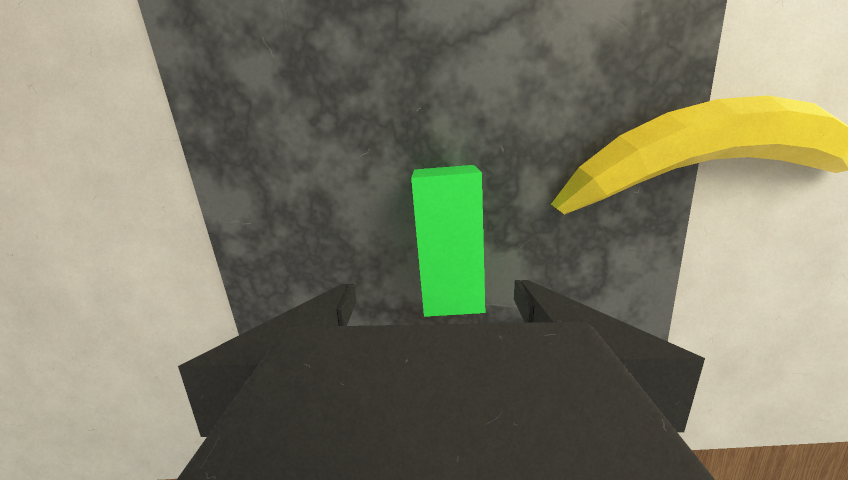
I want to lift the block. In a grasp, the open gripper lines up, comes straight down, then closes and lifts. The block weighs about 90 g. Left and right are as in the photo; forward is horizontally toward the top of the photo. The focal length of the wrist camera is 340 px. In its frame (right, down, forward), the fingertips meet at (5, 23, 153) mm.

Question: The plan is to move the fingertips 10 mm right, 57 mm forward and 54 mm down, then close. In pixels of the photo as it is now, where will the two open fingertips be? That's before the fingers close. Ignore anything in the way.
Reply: (387, 153) and (517, 149)

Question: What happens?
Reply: The fingers miss it, and close on air.
